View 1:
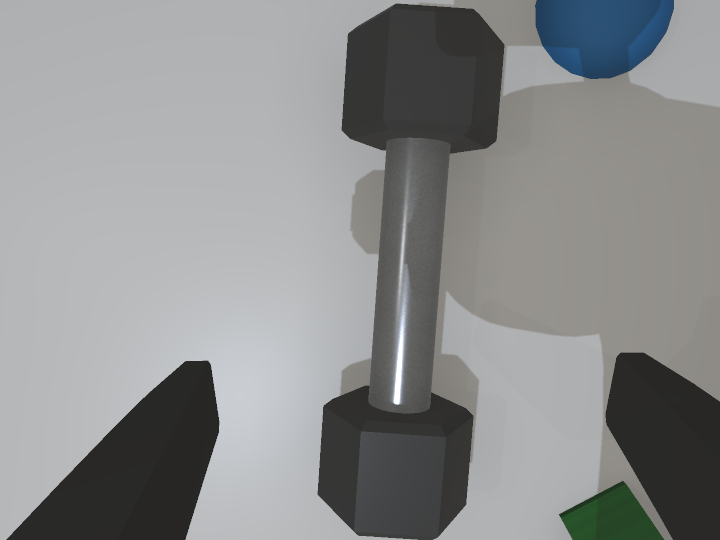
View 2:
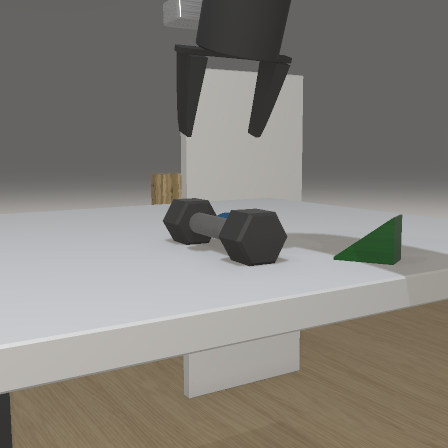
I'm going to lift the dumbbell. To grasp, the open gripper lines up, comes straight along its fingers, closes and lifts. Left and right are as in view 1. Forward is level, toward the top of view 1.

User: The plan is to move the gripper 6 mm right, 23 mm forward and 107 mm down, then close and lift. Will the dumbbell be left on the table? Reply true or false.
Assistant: false

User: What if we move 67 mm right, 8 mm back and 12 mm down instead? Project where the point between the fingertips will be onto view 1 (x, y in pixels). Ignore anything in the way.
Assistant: (701, 409)
